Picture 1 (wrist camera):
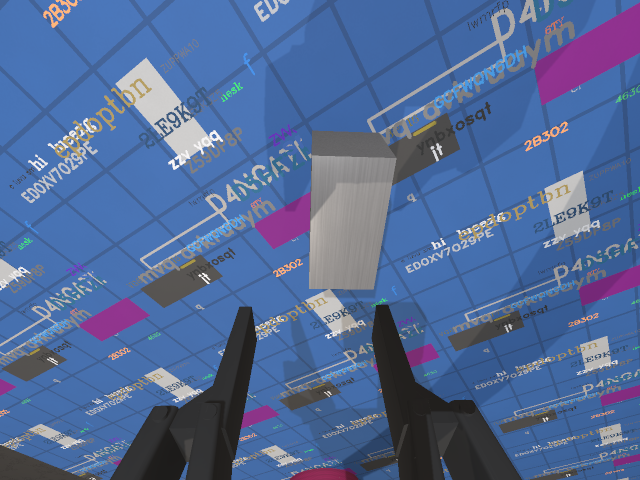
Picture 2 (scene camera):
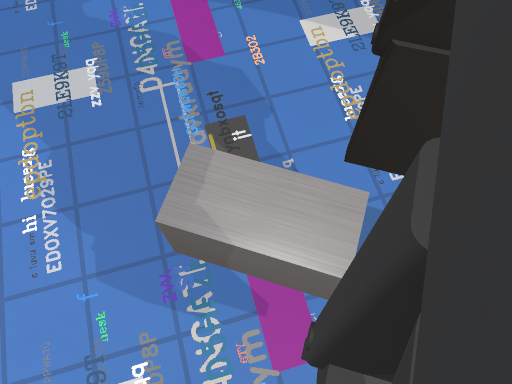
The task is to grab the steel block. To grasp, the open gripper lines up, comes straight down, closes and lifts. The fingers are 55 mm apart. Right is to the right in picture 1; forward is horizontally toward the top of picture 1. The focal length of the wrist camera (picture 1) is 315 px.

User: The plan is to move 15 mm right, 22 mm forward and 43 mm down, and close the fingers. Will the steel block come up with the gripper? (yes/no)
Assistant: yes

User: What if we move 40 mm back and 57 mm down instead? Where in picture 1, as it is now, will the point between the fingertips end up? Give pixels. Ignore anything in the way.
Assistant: (314, 300)

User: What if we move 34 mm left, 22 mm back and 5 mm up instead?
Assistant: (244, 364)

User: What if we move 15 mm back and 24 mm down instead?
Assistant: (314, 309)

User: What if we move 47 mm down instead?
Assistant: (313, 261)
